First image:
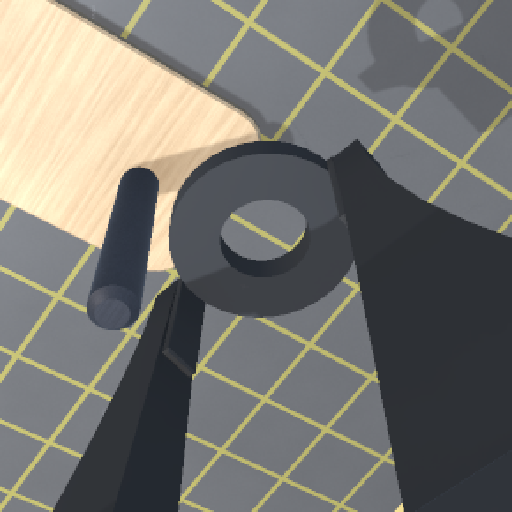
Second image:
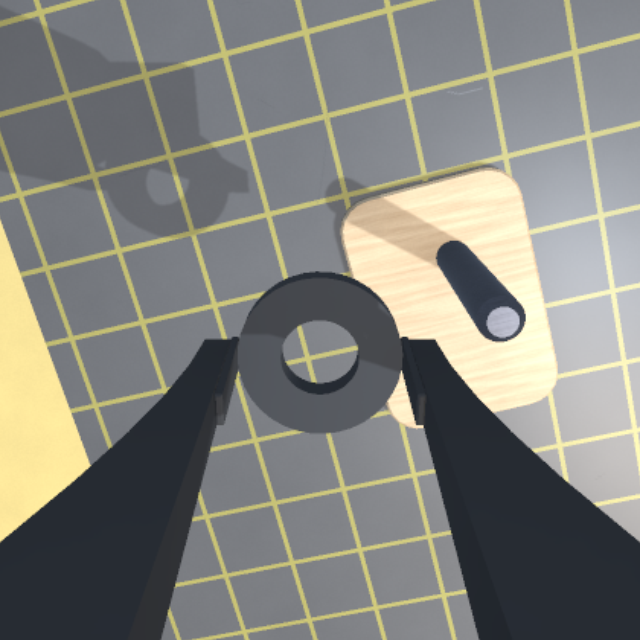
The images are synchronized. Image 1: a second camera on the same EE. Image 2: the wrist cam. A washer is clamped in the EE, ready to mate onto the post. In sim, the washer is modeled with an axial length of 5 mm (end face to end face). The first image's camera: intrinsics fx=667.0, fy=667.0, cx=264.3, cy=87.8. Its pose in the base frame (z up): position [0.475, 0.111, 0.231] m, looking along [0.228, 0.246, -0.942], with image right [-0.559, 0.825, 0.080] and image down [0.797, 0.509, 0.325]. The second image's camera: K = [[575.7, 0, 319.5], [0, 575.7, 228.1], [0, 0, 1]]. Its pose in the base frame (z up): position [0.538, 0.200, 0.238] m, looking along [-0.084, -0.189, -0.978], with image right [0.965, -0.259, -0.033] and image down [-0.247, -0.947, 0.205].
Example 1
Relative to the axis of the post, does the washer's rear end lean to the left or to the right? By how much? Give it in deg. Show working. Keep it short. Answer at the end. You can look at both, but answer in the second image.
Leading end at (320, 347)
10 mm back along its center line: (319, 367)
If it were straight, that would be at (318, 368)
The difference has a component of 1.4 px to the right
At about 5.1 px/mm, that's 1.4 / 5.1 = 0.3 mm
Its rear end leans asin(0.3 / 10) = 2° that way, so its leading end points to the left
Final answer: 2° right

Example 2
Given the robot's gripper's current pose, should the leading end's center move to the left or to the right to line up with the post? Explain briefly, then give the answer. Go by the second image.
Leading end at (320, 347), post at (503, 322)
Gap along the axis ≈ 13.4 mm
Pushed straight on, it lands at (322, 324)
Its miss has a component of 172.4 px to the left
Scale that way ≈ 4.33 px/mm
Offset = 172.4 / 4.33 = 39.8 mm
Final answer: right
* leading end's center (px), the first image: (263, 223)
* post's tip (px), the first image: (112, 314)
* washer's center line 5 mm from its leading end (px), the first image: (265, 238)
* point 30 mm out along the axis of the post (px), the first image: (88, 429)
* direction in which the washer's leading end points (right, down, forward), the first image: [-0.08, -0.35, 0.93]
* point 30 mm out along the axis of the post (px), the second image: (549, 382)
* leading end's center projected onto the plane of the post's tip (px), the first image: (258, 188)

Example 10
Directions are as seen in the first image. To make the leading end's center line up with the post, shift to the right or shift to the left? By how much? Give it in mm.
28.1 mm left

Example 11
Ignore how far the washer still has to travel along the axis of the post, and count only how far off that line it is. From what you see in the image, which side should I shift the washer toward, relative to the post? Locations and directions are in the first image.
The left
